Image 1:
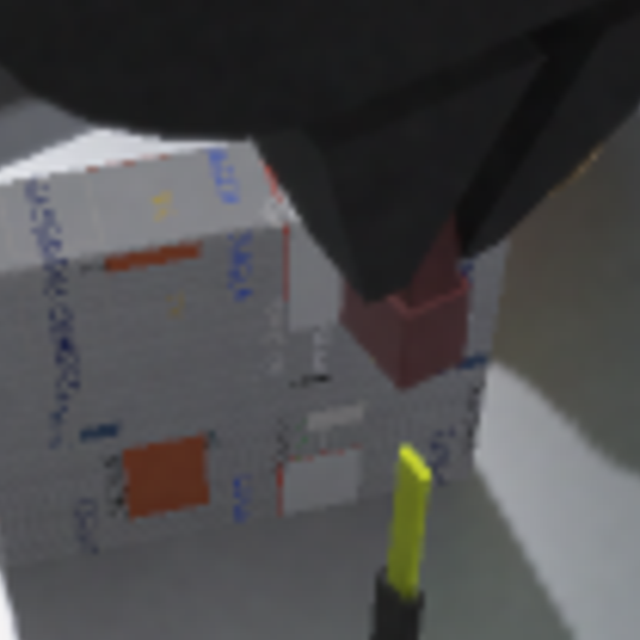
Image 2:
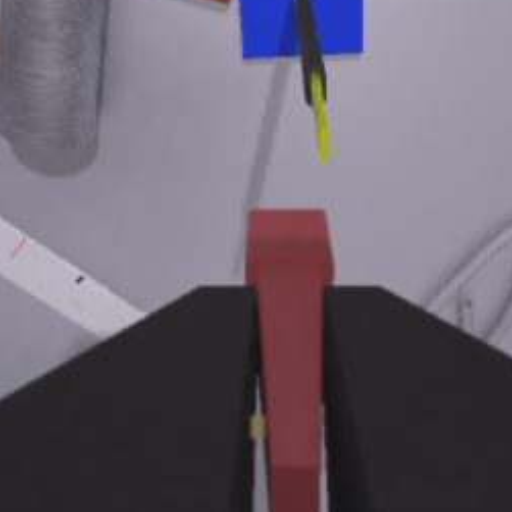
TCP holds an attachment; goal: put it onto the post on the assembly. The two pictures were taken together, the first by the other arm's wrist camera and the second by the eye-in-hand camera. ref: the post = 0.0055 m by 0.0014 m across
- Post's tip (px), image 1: (415, 462)
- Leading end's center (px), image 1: (401, 341)
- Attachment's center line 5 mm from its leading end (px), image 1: (403, 309)
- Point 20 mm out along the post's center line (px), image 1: (427, 357)
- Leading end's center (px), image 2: (287, 259)
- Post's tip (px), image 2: (324, 145)
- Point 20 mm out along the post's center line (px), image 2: (333, 207)
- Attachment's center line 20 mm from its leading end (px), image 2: (290, 370)
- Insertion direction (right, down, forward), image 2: [0.00, -0.39, 0.92]
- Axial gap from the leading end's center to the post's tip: 28 mm
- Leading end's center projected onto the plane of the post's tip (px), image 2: (285, 158)
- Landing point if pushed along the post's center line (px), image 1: (386, 494)
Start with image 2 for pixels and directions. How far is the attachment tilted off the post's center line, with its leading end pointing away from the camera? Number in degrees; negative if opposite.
2.8
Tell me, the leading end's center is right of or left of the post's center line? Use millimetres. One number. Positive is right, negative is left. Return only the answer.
-6
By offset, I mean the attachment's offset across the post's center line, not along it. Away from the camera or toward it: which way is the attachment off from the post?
away
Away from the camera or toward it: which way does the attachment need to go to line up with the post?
toward
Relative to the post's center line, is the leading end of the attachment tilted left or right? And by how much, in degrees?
0.5 degrees left
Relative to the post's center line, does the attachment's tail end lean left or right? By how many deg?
0.5 degrees right
